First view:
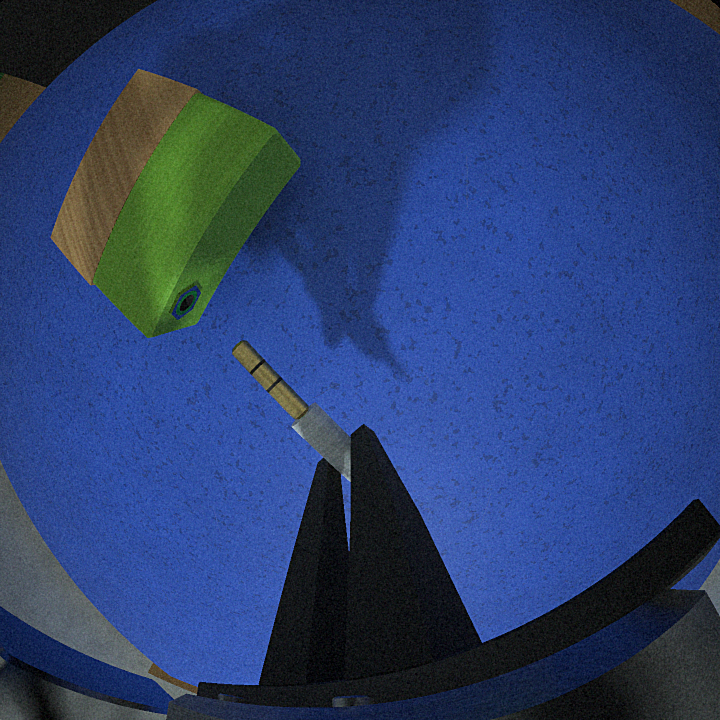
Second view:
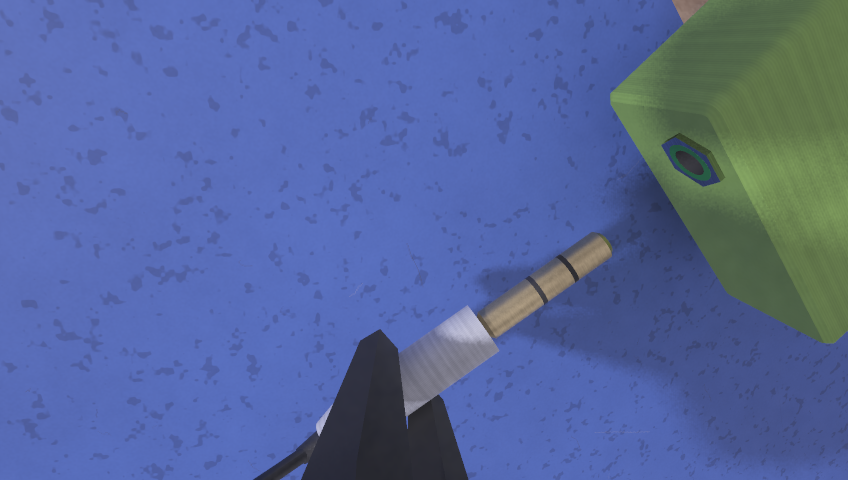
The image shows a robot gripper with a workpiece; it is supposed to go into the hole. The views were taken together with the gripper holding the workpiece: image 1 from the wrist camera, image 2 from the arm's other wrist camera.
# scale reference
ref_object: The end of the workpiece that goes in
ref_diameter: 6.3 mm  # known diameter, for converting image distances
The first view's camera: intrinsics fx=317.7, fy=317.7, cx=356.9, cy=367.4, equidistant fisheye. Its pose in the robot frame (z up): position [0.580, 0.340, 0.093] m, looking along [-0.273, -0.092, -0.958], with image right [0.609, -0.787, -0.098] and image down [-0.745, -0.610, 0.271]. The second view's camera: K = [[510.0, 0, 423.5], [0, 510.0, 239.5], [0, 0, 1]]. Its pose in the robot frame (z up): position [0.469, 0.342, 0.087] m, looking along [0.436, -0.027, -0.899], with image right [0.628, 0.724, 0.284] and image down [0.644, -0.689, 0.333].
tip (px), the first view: (237, 345)
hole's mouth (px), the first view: (186, 302)
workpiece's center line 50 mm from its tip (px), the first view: (346, 456)
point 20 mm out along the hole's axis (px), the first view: (230, 339)
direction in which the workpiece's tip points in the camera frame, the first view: [-0.68, -0.72, -0.15]
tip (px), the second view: (604, 242)
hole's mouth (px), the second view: (689, 162)
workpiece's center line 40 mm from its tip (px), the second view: (441, 356)
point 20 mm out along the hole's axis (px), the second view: (616, 231)
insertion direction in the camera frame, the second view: [0.72, -0.69, -0.03]
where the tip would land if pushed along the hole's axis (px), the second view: (689, 162)
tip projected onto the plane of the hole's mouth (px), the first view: (186, 302)
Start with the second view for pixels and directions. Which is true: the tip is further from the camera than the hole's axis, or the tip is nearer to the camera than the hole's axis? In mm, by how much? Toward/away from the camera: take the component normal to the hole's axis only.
further, 0.1 mm
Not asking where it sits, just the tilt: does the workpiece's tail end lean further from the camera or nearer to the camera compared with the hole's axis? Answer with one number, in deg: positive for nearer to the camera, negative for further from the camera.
5.6
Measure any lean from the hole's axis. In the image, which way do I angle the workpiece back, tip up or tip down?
Tip up
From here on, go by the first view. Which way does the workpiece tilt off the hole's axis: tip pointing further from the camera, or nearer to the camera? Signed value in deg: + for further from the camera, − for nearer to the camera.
-4.7
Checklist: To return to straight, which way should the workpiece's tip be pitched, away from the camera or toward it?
The tip should be pitched 4.7° away from the camera.
